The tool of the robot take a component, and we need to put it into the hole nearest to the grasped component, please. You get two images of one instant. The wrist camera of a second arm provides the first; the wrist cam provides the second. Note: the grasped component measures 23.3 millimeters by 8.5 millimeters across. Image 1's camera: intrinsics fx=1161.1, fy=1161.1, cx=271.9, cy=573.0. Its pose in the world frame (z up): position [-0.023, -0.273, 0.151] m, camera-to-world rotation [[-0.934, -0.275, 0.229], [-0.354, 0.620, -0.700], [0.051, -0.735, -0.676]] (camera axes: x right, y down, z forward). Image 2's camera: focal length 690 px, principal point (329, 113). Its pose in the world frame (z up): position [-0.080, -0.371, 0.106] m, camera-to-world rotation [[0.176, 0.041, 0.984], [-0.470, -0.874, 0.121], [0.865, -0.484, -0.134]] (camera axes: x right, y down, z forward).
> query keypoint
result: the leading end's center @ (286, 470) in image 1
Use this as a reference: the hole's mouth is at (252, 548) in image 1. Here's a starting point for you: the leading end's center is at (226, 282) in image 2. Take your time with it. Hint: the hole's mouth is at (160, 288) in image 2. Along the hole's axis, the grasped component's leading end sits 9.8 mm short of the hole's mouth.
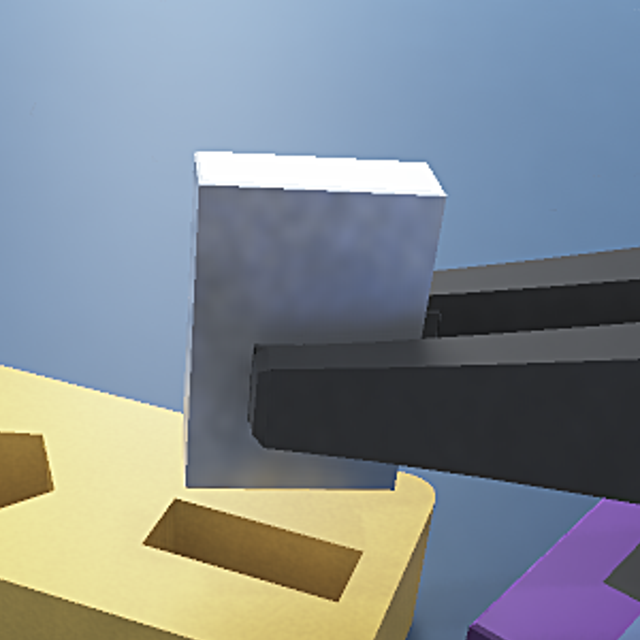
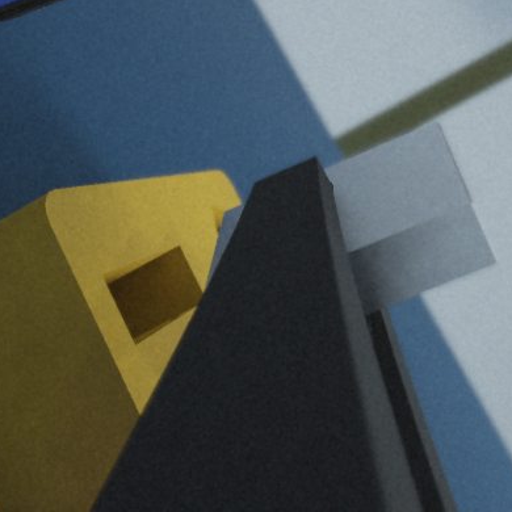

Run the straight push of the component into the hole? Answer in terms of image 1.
Not yet. Tilt the component's rear end 5.0° nearer to the camera, pivoting on its leading end. Roll it 26.3° clockwise, as seen from its rear end. Shift the component 0.33 cm to the left and 0.25 cm nearer to the camera. Then guide it straight in.
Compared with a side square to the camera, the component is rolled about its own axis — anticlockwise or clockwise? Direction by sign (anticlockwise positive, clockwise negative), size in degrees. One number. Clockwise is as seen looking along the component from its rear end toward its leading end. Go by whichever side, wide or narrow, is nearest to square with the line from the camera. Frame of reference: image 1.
9.8
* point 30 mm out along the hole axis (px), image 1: (264, 322)
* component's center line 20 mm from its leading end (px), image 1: (304, 306)
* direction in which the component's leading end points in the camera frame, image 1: [-0.08, 0.79, 0.61]
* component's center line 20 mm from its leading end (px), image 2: (364, 225)
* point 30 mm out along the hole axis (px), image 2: (349, 186)
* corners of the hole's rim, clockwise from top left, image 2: (101, 274), (179, 244), (206, 299), (135, 345)
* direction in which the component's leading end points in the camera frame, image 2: [-0.90, 0.40, 0.15]
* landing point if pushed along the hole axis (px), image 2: (164, 315)
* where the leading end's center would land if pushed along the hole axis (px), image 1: (281, 535)
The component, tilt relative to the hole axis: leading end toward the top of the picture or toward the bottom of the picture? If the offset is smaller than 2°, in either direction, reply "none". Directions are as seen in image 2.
up
